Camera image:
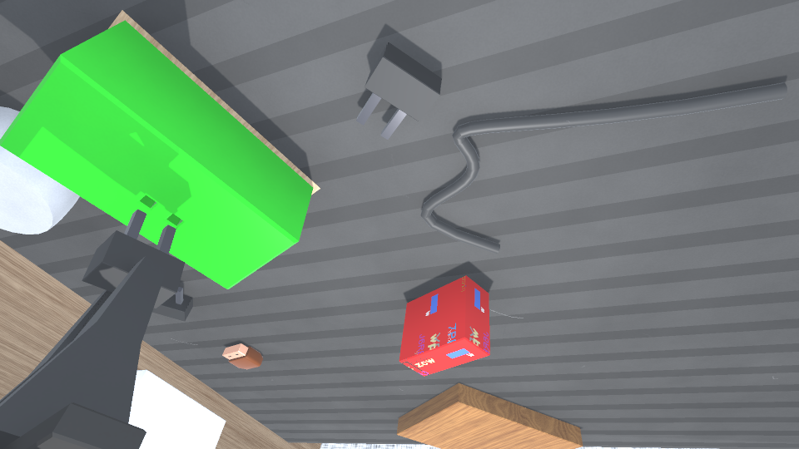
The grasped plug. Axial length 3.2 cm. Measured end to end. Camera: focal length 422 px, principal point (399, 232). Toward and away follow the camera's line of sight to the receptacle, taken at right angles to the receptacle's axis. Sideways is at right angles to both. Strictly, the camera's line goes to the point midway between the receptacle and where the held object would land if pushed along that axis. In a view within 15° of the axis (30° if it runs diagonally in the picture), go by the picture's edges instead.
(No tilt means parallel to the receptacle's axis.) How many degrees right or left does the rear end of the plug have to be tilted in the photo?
9.9° left.
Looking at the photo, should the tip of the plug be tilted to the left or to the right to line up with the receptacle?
To the right.
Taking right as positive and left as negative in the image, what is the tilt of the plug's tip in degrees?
-9.9°
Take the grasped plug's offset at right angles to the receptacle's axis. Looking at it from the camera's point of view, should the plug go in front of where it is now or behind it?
behind
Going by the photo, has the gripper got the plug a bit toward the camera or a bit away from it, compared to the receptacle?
A bit toward the camera, 2 mm.
